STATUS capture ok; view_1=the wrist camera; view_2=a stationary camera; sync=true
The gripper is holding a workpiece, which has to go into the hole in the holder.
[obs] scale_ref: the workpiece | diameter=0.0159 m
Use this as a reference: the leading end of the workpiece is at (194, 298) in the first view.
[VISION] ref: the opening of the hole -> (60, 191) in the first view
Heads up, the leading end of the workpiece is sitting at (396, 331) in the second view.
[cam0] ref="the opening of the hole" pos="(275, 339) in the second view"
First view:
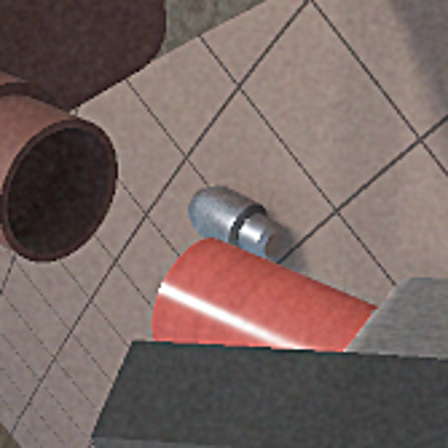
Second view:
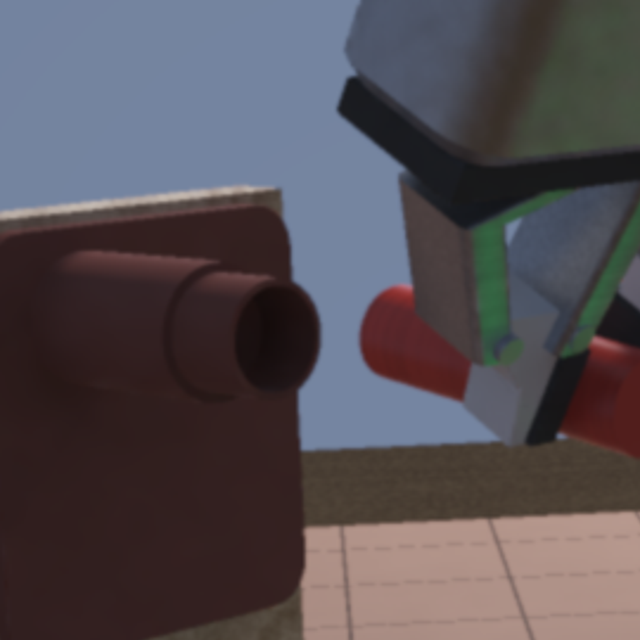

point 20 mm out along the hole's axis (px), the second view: (352, 347)
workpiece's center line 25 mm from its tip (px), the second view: (496, 361)
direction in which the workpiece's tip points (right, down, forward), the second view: [-0.65, -0.21, 0.72]
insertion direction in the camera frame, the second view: [-0.71, -0.10, 0.70]

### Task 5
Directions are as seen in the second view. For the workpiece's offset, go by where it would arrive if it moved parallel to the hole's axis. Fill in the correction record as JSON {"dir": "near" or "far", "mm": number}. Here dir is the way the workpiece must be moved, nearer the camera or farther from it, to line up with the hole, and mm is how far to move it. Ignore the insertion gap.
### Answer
{"dir": "far", "mm": 2.8}

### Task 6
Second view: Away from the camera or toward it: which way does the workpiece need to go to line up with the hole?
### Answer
away

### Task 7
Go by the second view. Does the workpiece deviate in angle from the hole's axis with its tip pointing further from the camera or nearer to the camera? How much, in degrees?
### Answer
further, 3°

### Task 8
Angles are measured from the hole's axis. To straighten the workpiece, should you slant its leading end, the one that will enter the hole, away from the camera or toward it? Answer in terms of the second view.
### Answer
toward
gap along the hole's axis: 33.2 mm
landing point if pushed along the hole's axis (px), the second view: (265, 318)
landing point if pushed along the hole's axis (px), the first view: (43, 217)
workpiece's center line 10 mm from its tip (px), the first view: (256, 327)
